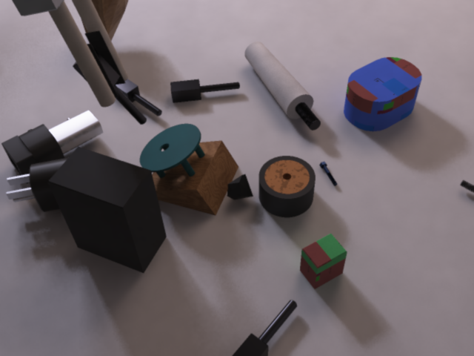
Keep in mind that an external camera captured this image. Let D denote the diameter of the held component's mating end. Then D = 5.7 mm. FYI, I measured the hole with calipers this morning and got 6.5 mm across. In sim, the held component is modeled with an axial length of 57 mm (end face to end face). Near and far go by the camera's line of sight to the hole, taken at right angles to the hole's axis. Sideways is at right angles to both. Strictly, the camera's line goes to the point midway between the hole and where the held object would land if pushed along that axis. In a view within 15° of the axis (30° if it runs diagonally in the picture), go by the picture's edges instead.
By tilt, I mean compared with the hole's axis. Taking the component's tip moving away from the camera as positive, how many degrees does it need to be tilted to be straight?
7°
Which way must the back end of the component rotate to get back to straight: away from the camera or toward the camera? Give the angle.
Toward the camera, 7°
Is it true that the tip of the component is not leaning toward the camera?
No
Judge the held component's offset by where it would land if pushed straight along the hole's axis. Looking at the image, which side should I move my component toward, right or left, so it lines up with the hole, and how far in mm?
Right, 1.9 mm
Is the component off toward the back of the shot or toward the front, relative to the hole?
Toward the front
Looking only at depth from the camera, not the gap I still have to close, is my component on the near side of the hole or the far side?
It's on the near side.
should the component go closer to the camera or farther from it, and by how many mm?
farther from the camera, 3.5 mm
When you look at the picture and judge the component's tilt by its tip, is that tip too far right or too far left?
The tip is too far right.
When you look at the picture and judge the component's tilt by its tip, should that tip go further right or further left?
The tip should go further left.
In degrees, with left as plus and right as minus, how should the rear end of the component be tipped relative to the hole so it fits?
-9°
